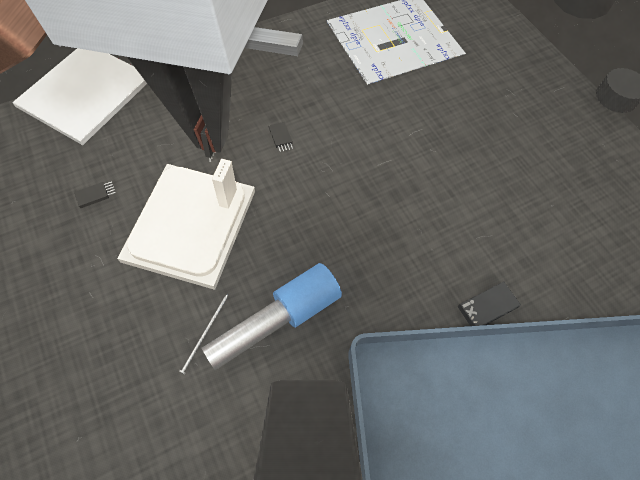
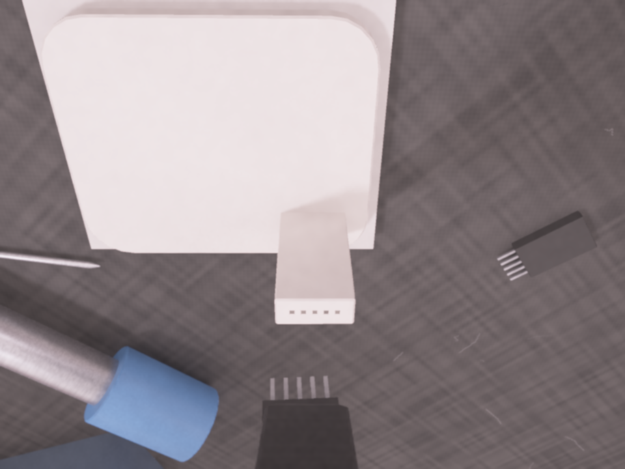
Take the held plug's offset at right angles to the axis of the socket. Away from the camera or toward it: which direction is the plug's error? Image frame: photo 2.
Toward the camera.
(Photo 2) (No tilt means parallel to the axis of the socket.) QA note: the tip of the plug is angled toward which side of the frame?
Left
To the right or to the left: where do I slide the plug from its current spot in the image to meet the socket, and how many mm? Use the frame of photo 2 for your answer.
To the right, 3.4 mm
